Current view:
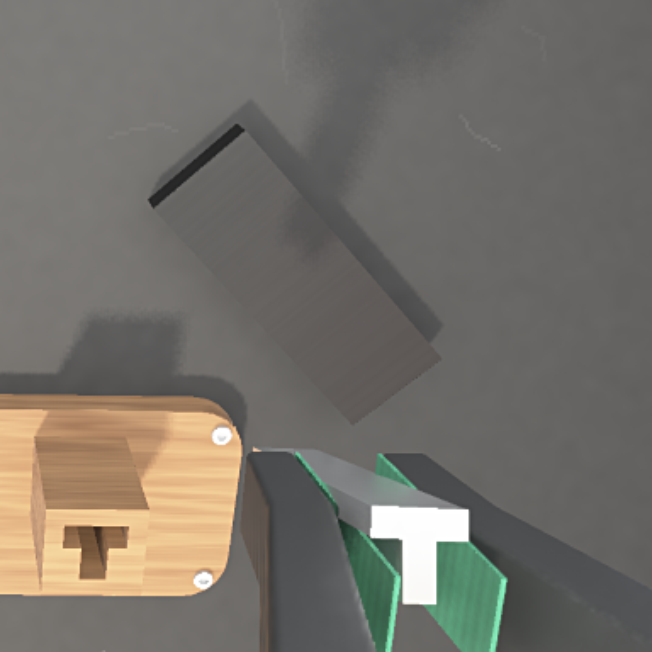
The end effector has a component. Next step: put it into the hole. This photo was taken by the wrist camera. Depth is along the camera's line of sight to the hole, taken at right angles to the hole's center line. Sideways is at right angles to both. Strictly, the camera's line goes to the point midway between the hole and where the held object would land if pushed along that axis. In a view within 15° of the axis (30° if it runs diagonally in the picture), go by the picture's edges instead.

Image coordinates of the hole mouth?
(94, 553)
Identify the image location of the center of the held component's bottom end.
(284, 479)
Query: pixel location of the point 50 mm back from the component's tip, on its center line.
(379, 533)
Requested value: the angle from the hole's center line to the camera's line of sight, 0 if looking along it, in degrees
37°
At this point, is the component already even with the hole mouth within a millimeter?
No
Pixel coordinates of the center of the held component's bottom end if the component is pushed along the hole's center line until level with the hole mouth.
(265, 445)
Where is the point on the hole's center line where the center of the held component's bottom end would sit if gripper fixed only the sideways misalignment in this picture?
(103, 592)
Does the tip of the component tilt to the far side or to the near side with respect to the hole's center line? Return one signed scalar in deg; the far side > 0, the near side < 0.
+24
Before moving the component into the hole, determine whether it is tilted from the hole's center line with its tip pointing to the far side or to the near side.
Far side
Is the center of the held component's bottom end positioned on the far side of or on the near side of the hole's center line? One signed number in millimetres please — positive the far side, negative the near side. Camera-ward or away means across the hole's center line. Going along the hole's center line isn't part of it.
-11.0
